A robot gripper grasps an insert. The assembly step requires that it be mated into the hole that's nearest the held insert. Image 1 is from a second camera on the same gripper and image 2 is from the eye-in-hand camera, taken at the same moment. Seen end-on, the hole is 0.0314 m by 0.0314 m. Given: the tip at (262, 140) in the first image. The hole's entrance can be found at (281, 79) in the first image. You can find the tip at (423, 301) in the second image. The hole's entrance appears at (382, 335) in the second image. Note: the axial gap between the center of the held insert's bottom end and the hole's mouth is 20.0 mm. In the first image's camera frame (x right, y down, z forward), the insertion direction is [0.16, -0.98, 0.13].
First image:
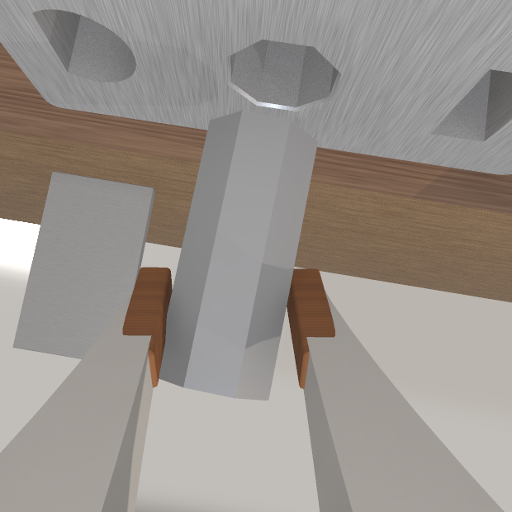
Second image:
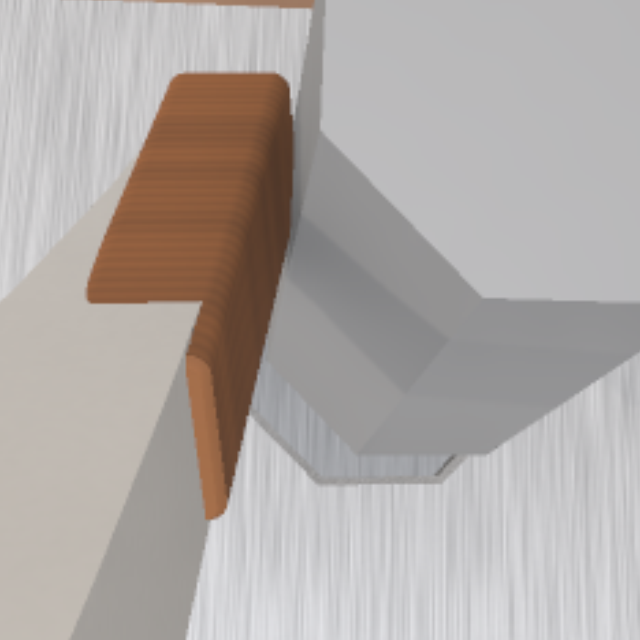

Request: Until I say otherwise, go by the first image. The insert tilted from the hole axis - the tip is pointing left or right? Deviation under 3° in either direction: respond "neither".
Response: neither
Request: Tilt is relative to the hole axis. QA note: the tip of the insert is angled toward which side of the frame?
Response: Right
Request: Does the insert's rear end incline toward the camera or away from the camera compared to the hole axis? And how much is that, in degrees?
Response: away, 1°
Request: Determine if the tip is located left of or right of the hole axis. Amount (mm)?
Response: left, 3 mm
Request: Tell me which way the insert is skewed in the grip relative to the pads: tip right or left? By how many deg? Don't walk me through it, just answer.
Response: right, 11°
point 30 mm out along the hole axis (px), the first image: (266, 173)
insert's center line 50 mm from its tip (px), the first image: (228, 305)
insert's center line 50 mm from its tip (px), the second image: (516, 156)
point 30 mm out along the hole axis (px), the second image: (404, 282)
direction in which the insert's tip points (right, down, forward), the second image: [-0.22, 0.34, 0.91]
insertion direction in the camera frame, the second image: [-0.19, 0.32, 0.93]
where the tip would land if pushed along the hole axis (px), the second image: (406, 334)
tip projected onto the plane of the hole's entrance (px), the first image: (272, 78)
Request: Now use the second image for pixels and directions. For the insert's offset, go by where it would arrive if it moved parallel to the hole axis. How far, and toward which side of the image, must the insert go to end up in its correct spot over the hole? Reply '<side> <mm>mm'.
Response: left 3mm
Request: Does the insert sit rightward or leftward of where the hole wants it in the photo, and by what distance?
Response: Rightward, 3 mm
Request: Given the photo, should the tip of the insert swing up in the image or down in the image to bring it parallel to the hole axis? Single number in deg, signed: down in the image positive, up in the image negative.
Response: -1
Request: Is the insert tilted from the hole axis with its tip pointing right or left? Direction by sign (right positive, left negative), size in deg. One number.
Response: -2
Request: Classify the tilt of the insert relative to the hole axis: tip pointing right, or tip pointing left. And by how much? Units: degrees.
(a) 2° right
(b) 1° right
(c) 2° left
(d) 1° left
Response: c
